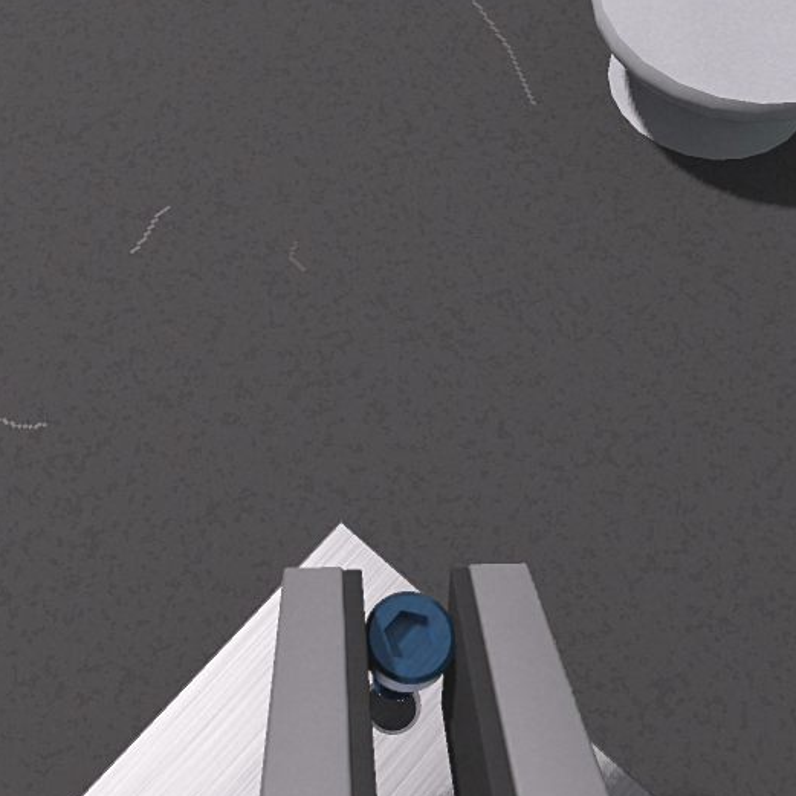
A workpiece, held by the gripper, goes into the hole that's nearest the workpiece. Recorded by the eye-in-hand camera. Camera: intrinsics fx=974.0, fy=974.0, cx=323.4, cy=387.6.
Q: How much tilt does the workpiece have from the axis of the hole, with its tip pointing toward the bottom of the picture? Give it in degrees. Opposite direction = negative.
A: 0
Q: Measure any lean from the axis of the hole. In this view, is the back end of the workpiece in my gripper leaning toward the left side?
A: No
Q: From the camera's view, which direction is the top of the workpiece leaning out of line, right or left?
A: Right
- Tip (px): (395, 677)
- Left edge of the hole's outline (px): (367, 704)
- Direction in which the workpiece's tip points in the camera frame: [0.01, 0.43, 0.90]
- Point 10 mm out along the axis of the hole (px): (393, 694)
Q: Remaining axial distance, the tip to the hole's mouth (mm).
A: Unclear from nearly end-on: probably 21 to 37 mm. A side view would settle it.
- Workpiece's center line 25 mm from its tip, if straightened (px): (400, 638)
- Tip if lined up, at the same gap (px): (396, 678)
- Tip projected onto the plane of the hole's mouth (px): (391, 703)
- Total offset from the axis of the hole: 0.2 mm
